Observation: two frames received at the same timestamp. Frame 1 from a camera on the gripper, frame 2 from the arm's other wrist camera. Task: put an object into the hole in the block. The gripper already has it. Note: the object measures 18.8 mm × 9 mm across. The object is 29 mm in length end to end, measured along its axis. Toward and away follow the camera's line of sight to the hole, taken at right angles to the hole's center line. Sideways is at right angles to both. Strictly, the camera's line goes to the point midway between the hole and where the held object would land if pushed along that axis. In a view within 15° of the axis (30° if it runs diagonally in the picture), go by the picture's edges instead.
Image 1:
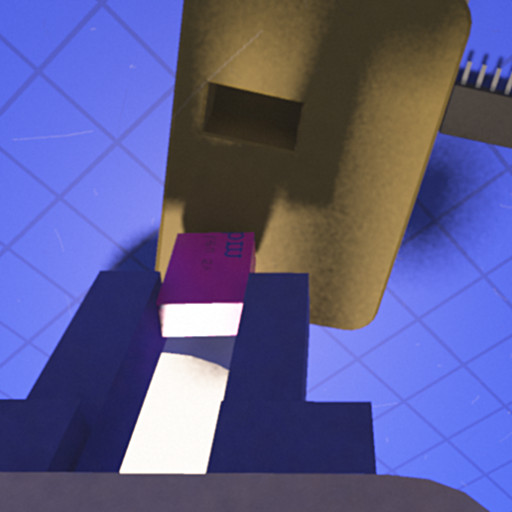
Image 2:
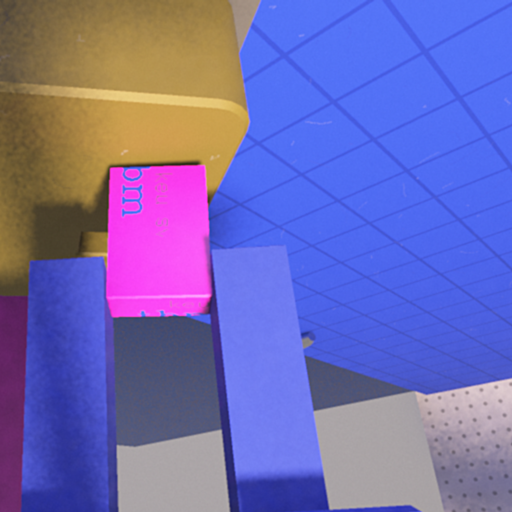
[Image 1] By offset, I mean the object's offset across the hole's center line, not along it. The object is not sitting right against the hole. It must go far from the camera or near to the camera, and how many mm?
Near to the camera, by 35 mm.
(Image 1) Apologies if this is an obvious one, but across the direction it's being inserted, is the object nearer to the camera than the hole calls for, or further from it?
further
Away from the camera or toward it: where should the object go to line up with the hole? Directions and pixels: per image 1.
Toward it
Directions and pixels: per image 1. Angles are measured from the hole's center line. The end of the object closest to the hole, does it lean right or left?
It leans left.
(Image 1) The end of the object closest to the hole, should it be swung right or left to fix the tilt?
It should be swung right.
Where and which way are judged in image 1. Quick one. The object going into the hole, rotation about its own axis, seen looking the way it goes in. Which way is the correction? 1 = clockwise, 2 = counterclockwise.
1
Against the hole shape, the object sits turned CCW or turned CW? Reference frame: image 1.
CCW
